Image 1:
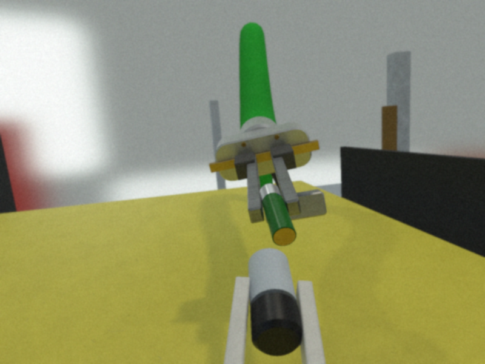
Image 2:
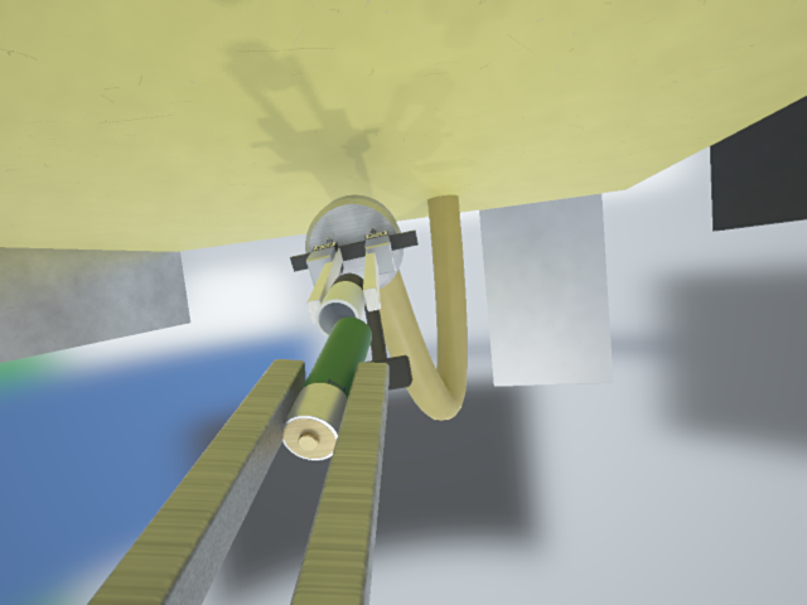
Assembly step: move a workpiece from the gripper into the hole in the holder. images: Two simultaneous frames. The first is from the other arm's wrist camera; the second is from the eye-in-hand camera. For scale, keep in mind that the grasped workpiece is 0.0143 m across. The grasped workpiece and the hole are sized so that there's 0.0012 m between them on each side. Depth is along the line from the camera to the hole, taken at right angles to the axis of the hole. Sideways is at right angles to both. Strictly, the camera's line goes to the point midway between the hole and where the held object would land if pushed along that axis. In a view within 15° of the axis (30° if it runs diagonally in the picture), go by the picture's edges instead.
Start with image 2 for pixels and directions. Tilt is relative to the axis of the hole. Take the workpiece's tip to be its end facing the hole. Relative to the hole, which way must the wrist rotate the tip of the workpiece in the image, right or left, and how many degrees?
Left, 2 degrees
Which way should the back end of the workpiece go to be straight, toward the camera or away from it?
Toward the camera, by 6°.
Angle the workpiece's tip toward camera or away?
away
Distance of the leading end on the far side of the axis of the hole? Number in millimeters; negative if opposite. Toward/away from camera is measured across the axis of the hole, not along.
-10.9
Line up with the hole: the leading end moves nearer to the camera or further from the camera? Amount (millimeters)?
10.9 mm further
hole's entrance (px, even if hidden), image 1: [268, 264]
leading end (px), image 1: [284, 236]
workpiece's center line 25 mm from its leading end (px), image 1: [276, 212]
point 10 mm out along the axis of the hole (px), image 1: [266, 251]
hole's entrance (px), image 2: [337, 320]
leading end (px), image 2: [352, 334]
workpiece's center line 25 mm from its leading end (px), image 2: [335, 376]
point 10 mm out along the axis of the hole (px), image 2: [333, 329]
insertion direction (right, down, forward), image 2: [0.02, -0.36, 0.93]
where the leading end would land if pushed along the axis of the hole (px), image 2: [361, 304]
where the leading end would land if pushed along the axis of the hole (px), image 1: [292, 272]
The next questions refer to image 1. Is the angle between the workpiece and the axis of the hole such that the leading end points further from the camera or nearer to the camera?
further
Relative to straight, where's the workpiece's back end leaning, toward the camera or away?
It's leaning toward the camera.
